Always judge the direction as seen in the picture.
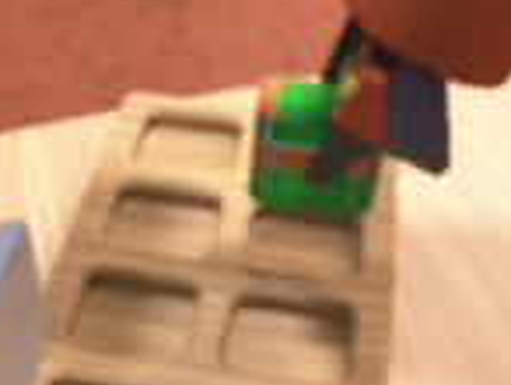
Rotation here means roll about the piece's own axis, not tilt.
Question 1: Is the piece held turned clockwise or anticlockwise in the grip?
anticlockwise
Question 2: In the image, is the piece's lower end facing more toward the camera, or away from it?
away
